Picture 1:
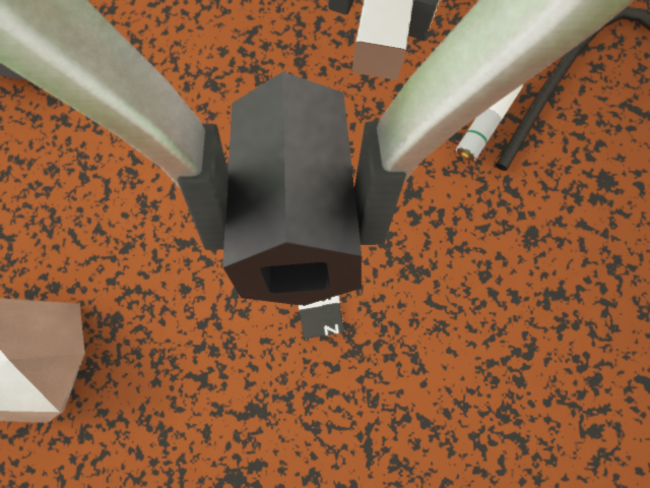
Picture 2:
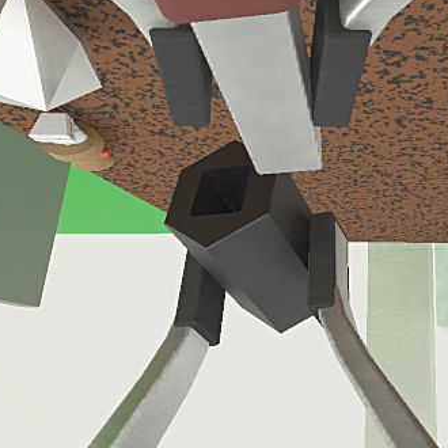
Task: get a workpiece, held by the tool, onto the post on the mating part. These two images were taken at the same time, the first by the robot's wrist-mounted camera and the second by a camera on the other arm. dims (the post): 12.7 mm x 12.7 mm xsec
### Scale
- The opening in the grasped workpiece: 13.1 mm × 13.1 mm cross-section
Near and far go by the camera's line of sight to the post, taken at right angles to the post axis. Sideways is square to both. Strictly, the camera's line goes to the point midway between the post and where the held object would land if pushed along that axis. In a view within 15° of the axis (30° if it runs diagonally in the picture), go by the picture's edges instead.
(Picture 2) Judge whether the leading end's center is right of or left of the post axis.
Left
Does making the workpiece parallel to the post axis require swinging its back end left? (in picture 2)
Yes
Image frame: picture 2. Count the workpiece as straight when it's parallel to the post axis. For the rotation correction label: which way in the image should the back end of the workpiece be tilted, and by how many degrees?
Left, 6°
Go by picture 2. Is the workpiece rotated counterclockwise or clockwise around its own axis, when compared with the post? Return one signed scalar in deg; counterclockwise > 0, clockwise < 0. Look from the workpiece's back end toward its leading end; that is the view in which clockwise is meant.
6
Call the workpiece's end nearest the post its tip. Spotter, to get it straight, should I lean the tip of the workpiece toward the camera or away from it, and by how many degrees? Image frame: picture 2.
Toward the camera, 18°
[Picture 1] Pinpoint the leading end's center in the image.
[291, 120]
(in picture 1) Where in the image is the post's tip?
[377, 61]
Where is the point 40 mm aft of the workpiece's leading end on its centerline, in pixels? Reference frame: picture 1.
[296, 262]
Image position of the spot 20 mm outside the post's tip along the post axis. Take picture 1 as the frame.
[365, 128]
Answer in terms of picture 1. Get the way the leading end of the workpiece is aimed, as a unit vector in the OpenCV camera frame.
[-0.06, -0.87, 0.49]
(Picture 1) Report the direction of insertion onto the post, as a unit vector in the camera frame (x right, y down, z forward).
[0.18, -0.95, 0.26]
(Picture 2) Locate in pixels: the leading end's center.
[221, 190]
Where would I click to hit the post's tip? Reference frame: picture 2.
[288, 142]
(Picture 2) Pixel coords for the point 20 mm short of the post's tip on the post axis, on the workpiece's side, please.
[301, 182]
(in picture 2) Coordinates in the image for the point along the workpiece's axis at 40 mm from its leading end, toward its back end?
[284, 273]
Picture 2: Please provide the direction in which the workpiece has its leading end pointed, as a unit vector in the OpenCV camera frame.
[-0.36, -0.65, -0.67]
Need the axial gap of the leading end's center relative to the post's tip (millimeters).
21.2 mm
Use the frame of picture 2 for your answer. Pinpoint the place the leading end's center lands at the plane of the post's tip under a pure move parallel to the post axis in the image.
[196, 149]
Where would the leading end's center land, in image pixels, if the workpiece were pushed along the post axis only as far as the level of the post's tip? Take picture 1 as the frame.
[307, 49]
